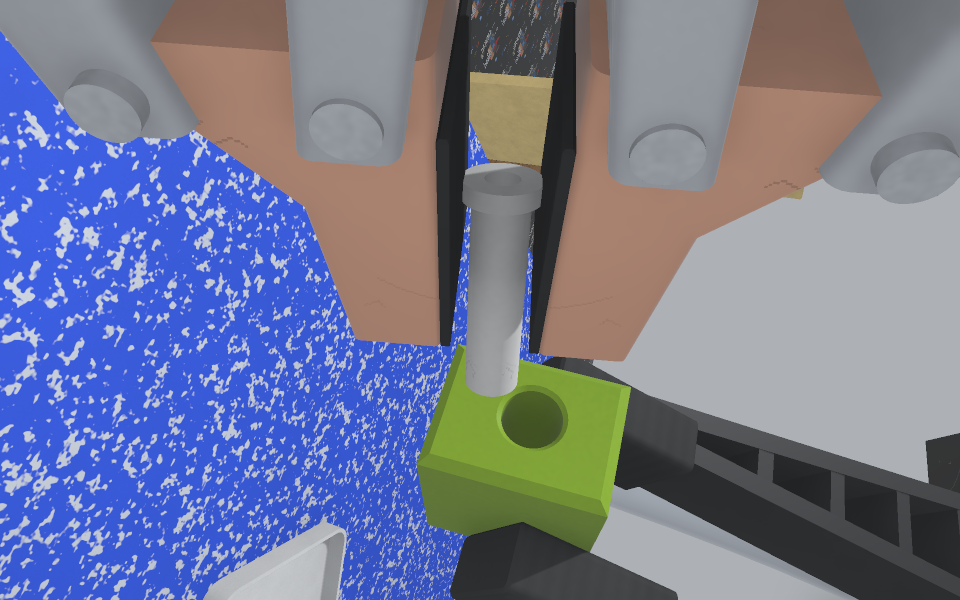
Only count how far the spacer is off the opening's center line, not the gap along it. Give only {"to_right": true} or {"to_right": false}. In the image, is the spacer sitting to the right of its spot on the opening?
{"to_right": false}

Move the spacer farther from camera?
Yes

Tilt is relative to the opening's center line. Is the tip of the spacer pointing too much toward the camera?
Yes
